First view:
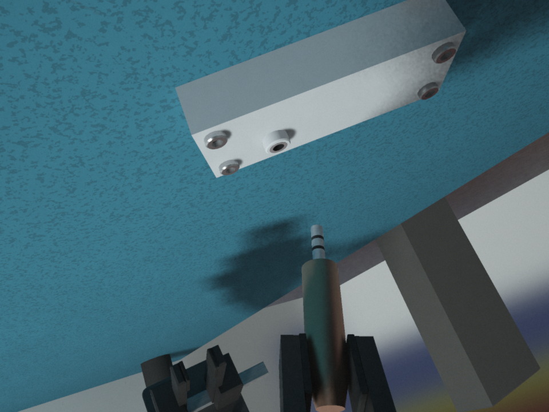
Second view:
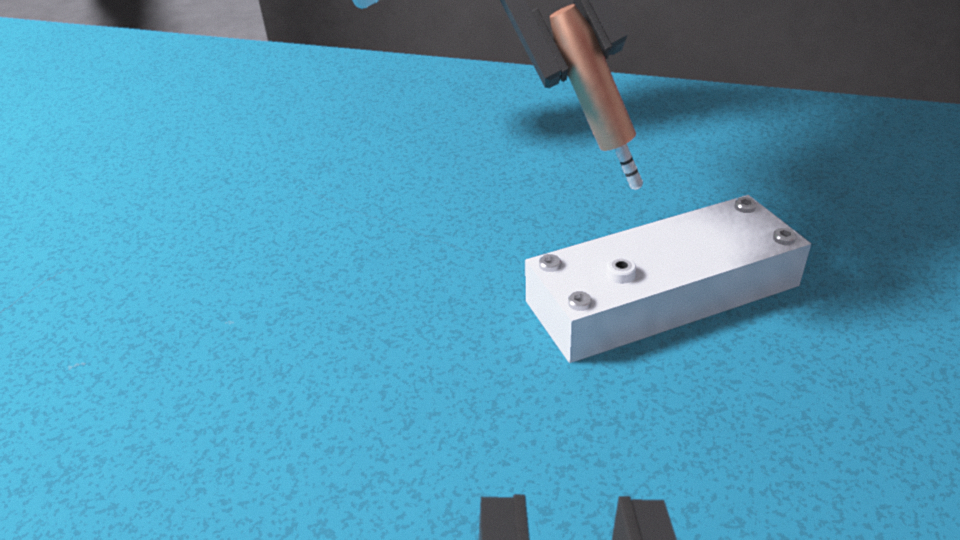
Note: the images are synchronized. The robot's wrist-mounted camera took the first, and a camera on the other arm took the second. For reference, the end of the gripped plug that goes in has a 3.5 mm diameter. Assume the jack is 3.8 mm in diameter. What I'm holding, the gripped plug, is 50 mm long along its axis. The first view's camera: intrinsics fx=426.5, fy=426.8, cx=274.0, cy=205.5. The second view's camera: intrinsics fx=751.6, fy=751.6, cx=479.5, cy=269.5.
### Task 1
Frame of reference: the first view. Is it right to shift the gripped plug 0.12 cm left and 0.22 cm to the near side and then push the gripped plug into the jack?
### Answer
Not yet. Swing the gripped plug's back end 15 degrees right and 23 degrees to the far side, pivoting on its leading end. Then make that move, and guide it straight in.
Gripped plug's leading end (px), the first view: (316, 226)
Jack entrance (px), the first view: (278, 147)
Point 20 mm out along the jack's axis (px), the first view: (302, 203)
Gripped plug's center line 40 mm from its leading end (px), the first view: (326, 364)
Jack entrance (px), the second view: (621, 265)
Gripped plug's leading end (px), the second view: (637, 186)
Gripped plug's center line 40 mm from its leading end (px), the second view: (578, 48)
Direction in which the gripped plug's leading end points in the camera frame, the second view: [0.45, 0.81, 0.39]
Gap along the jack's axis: 2.75 cm
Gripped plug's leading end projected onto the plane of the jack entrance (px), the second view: (629, 267)
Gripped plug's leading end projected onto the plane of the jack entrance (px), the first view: (283, 148)

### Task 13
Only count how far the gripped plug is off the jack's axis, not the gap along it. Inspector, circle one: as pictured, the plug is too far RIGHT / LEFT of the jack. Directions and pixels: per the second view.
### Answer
Right
